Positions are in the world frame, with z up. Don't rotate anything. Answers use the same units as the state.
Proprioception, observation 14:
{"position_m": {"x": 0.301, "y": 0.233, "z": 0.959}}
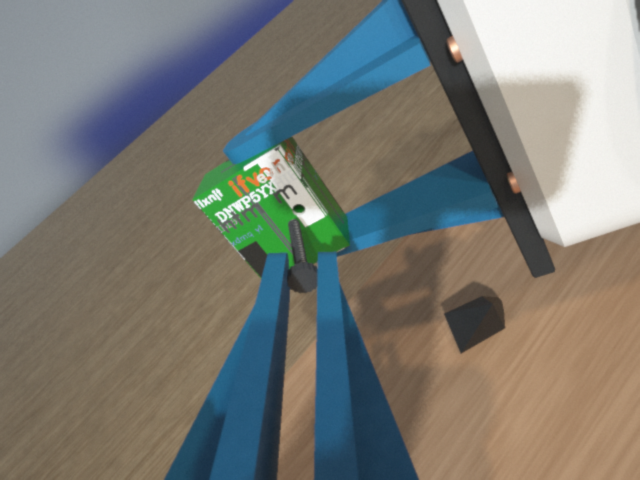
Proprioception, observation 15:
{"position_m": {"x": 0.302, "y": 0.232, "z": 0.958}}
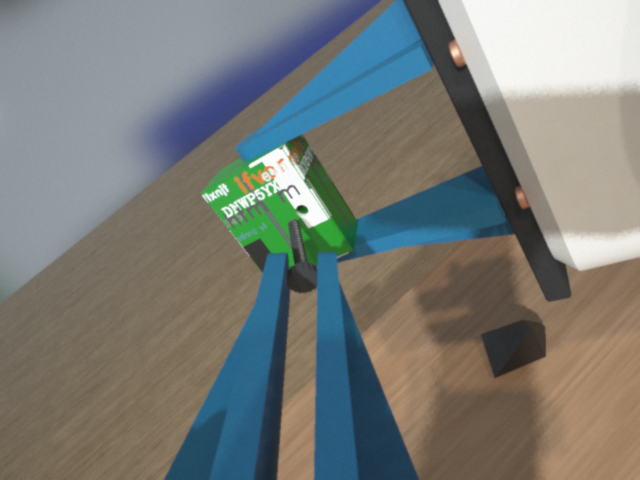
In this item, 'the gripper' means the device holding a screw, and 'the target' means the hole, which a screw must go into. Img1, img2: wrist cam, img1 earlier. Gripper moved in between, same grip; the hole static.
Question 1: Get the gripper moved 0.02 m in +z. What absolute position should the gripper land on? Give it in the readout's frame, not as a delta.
{"x": 0.302, "y": 0.232, "z": 0.978}

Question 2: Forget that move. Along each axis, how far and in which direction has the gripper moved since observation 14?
{"x": 0.001, "y": -0.001, "z": -0.001}
